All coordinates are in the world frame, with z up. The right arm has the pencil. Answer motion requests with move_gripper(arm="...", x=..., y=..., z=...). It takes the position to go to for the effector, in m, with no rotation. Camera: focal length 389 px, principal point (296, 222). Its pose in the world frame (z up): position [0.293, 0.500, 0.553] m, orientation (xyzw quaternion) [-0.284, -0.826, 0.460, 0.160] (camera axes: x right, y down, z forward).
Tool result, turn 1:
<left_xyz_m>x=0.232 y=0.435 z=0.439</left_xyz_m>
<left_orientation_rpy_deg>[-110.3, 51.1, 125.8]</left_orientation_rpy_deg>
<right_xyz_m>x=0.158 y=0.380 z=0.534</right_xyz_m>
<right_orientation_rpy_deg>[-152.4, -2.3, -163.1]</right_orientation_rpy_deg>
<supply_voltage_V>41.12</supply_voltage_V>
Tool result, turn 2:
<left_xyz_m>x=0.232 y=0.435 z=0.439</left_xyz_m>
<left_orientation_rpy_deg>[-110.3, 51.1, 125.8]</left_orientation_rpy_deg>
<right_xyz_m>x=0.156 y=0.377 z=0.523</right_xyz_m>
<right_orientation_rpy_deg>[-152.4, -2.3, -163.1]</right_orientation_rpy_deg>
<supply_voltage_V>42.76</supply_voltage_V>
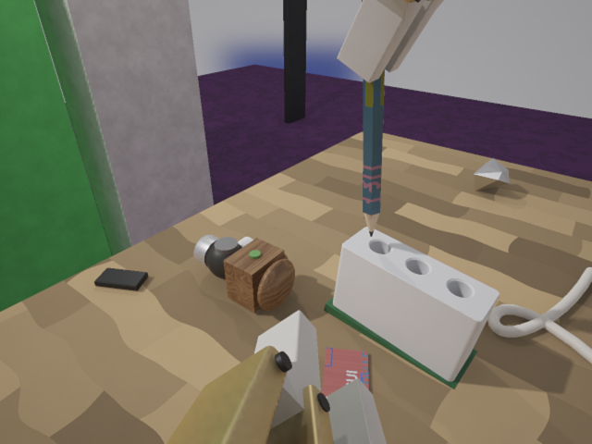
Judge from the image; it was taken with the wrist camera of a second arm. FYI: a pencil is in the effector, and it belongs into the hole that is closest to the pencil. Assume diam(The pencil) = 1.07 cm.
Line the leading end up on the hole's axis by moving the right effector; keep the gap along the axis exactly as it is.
move_gripper(arm="right", x=0.153, y=0.383, z=0.523)
